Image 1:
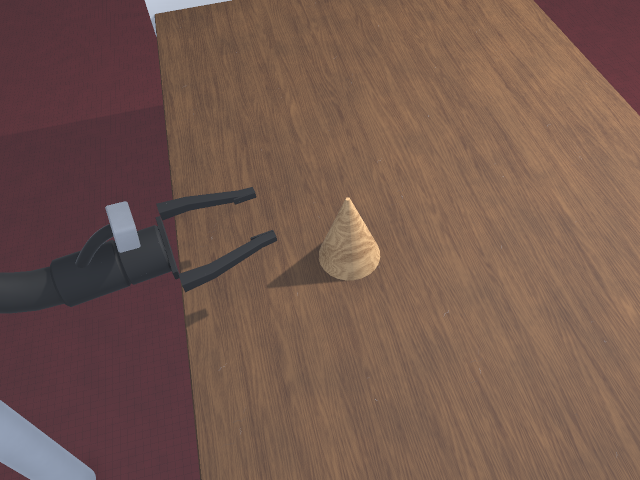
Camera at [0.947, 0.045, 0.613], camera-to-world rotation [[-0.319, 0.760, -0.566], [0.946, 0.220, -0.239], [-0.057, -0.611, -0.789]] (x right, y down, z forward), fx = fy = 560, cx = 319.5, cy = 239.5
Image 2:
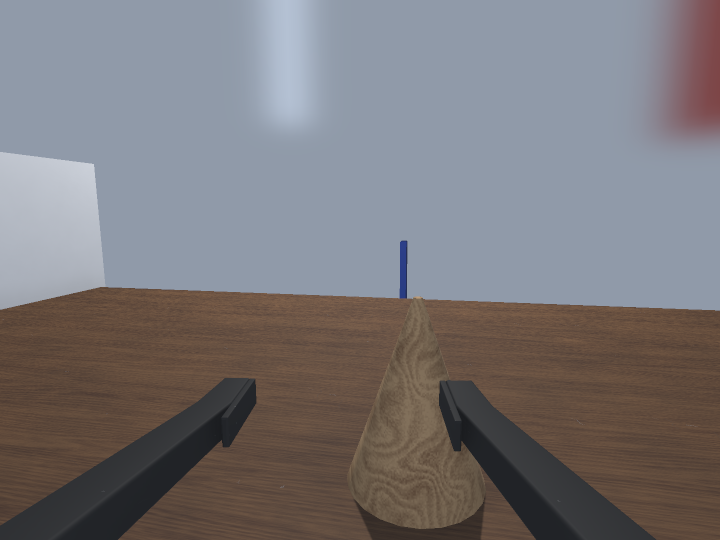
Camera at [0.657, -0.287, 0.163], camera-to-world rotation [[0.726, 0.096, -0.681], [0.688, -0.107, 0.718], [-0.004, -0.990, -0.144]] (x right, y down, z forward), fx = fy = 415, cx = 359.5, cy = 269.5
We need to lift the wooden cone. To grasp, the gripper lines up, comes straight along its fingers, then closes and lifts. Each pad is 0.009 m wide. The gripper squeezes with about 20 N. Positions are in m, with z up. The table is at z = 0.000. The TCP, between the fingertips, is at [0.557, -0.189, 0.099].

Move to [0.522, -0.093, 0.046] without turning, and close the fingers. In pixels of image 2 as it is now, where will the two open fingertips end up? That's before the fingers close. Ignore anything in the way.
[364, 405] and [474, 407]

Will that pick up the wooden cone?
Yes
